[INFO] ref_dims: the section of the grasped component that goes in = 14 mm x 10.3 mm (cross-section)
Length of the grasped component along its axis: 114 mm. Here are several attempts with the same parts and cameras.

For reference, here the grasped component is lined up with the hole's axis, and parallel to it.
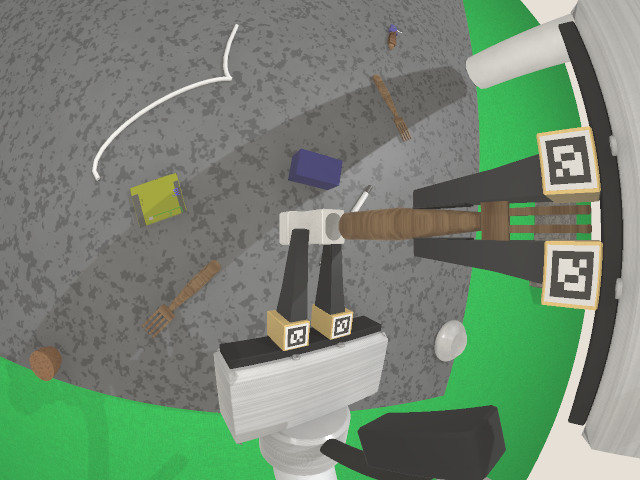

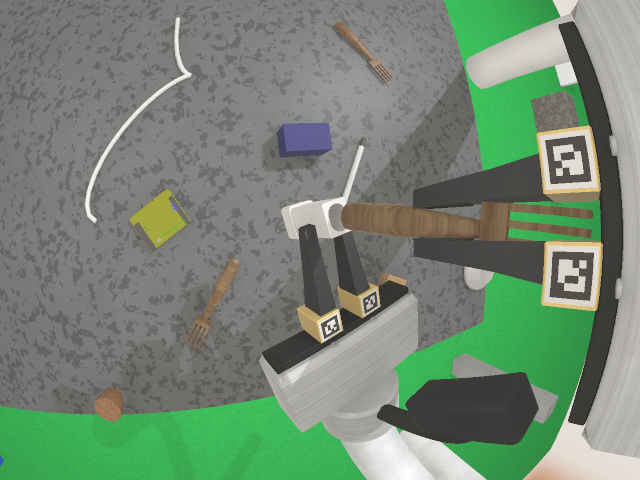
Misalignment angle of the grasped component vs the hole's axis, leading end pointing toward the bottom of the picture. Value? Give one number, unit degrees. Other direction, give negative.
-5
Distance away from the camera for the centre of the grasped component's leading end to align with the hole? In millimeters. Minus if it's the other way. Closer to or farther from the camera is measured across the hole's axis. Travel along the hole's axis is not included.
-2
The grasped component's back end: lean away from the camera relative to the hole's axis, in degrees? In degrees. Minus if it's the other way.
1
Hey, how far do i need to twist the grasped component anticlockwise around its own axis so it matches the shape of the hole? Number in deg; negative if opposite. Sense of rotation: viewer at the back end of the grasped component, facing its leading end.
19
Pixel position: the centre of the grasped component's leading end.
[345, 215]
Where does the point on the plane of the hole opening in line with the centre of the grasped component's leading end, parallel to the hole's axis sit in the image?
[341, 216]

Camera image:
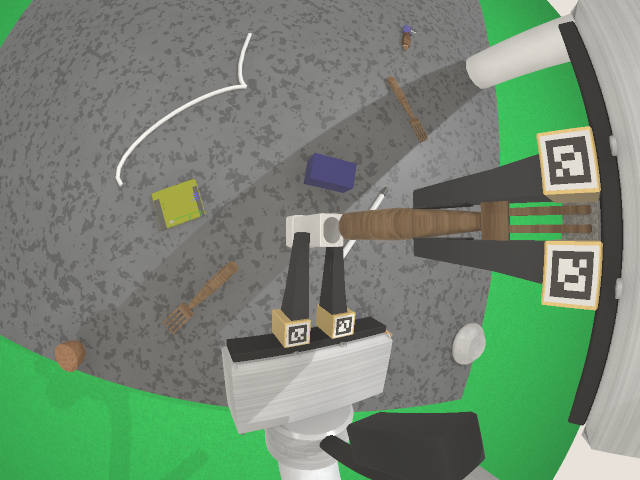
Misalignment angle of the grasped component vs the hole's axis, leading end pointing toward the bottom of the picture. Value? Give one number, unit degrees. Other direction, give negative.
-1
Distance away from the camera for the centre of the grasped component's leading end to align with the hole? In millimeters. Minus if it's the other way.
2
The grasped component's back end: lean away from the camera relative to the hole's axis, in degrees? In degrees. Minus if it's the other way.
6
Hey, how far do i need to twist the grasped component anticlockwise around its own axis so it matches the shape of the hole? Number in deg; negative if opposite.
0
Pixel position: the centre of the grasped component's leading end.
[343, 226]
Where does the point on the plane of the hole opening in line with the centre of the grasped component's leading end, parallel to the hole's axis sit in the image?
[329, 227]

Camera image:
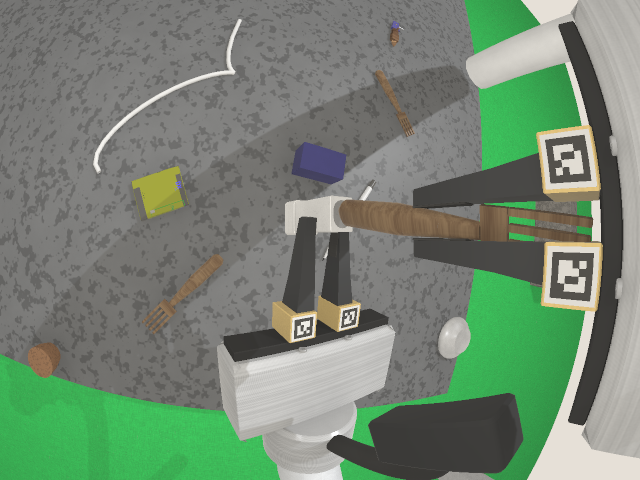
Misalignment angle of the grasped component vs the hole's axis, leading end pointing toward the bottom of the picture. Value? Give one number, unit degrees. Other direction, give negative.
-8
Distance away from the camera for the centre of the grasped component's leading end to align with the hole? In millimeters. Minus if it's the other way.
1
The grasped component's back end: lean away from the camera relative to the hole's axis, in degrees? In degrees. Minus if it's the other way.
-1
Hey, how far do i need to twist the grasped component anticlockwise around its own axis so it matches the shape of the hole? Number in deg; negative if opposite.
-21
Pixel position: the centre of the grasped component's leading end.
[343, 212]
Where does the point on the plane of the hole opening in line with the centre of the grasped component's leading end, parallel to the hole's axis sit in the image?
[339, 212]

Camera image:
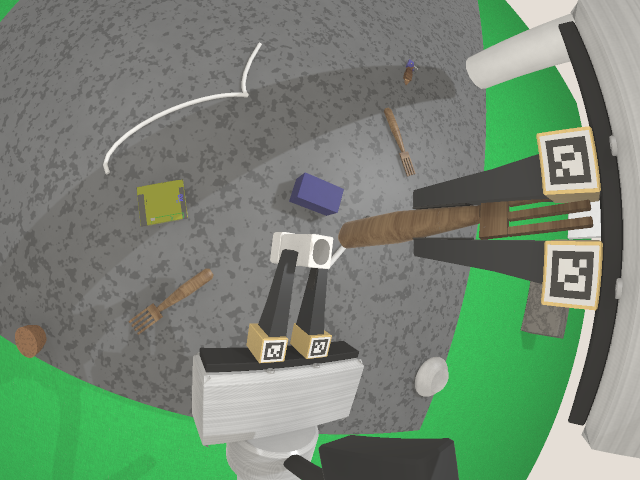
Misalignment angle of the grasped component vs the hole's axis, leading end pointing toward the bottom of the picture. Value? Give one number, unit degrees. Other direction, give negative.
6
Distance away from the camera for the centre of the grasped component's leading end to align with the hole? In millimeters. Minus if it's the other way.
-1
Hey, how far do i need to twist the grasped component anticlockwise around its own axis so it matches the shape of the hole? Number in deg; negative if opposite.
17
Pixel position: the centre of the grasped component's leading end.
[343, 235]
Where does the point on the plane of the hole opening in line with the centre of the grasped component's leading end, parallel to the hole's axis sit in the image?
[322, 235]

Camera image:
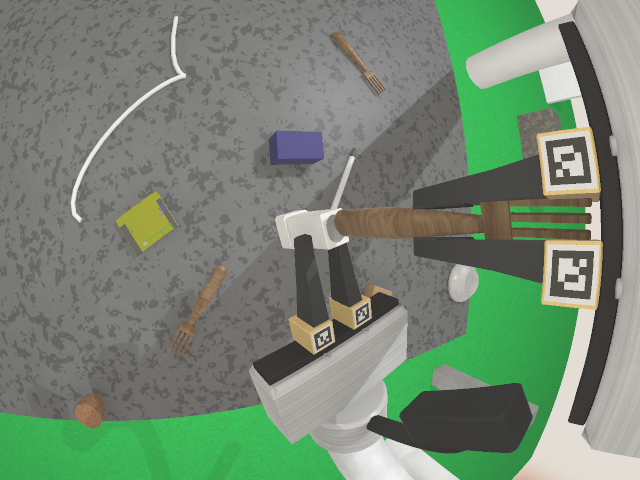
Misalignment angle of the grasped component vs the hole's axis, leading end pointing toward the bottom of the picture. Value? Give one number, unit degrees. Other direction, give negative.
-1
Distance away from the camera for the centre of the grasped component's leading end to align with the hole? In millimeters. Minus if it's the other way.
1
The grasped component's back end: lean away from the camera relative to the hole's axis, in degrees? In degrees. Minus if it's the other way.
3
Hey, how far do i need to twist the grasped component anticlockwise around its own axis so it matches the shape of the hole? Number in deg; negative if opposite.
-11
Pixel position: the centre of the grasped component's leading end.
[338, 223]
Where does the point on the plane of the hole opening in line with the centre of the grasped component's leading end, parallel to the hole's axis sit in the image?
[334, 223]

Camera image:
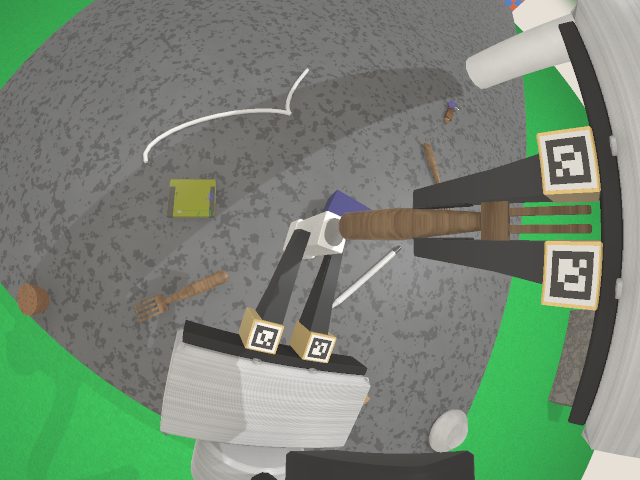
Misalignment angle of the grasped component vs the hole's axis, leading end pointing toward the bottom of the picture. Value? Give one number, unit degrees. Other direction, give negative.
-8
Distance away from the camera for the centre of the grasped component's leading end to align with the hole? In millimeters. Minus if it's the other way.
-4
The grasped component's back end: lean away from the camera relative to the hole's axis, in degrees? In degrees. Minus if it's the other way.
6
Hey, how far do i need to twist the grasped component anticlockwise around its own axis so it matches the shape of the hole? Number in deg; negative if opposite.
-18
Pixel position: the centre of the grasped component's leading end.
[343, 226]
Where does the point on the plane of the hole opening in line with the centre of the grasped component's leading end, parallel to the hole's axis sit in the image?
[339, 227]

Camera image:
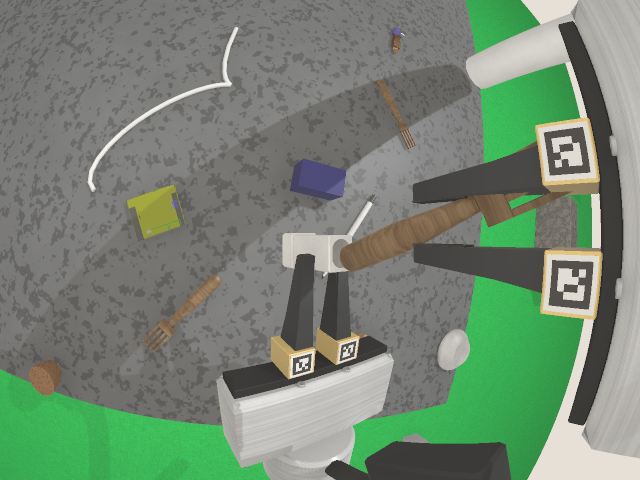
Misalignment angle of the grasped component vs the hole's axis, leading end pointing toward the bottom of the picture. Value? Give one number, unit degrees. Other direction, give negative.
19
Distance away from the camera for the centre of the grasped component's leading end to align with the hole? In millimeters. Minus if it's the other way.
-2
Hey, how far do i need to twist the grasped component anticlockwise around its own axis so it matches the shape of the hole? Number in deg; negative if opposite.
-19
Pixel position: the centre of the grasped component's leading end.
[345, 261]
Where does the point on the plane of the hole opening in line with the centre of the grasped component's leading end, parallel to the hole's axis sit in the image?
[343, 260]
